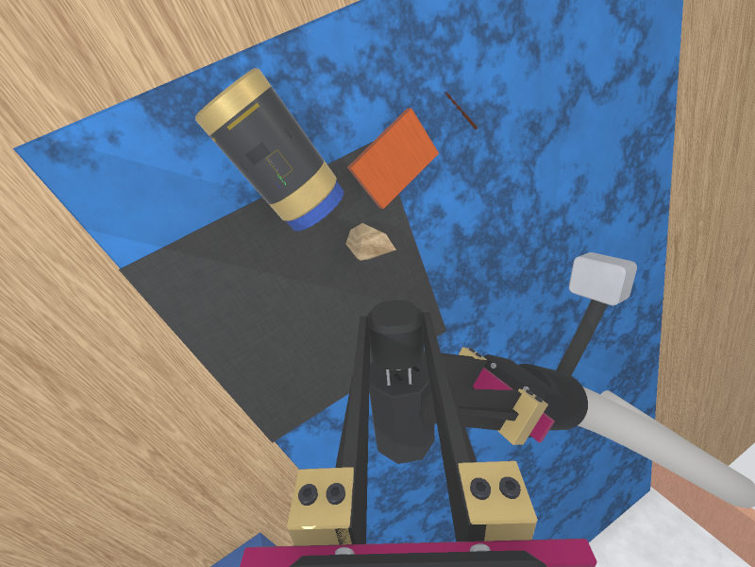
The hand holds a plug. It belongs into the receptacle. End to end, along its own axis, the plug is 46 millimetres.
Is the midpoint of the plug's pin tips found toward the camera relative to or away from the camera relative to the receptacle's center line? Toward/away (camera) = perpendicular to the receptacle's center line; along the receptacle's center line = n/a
Toward
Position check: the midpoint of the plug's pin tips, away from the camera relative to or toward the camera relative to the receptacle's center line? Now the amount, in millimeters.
Toward, 7.5 mm
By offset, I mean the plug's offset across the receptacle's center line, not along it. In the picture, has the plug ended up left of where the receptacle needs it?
Yes
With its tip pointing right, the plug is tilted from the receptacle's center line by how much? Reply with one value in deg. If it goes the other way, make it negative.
0.0
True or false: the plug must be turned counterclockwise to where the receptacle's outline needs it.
True
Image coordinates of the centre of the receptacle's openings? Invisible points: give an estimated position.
(402, 367)
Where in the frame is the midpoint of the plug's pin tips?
(398, 375)
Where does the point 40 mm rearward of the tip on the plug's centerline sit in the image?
(395, 321)
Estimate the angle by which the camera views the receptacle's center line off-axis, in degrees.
46.7°
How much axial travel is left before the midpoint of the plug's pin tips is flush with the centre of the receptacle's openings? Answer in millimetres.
1.1 mm
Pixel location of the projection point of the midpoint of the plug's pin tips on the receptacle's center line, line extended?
(402, 366)
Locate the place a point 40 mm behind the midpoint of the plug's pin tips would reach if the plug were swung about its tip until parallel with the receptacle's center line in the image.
(395, 321)
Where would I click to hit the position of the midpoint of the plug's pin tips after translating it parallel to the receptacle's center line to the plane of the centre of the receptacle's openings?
(399, 376)
